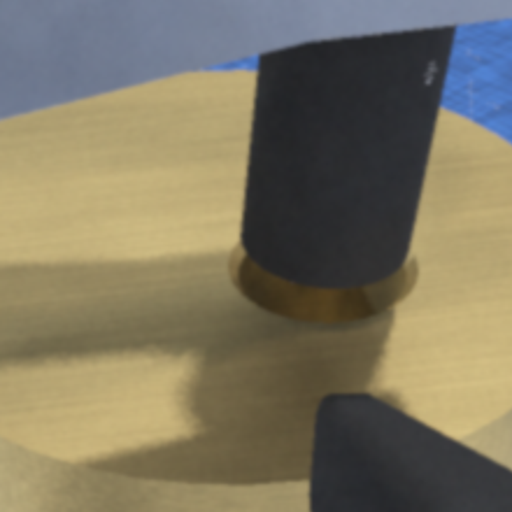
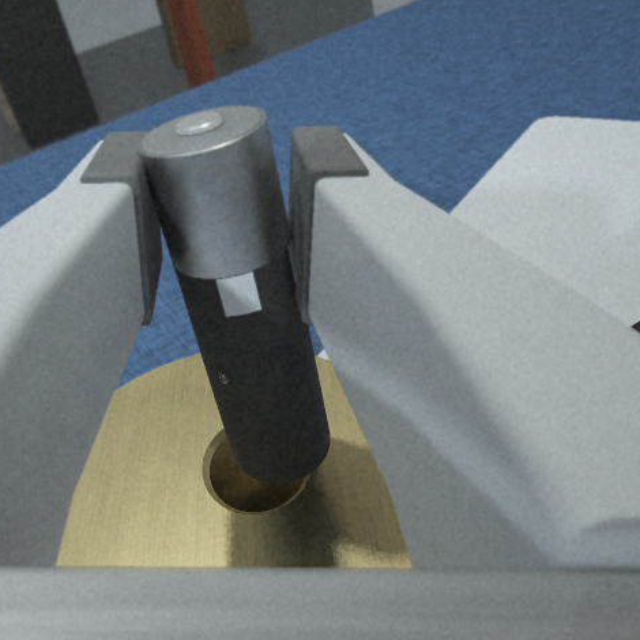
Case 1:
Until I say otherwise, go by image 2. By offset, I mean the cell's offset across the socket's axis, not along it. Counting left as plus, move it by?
6 mm
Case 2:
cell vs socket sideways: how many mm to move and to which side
6 mm, left
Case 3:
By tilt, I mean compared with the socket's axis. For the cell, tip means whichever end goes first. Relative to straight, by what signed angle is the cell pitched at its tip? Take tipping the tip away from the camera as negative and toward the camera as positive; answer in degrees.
+3°
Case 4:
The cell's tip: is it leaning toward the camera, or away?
toward
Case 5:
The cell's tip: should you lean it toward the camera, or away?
away
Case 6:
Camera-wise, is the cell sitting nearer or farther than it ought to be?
nearer
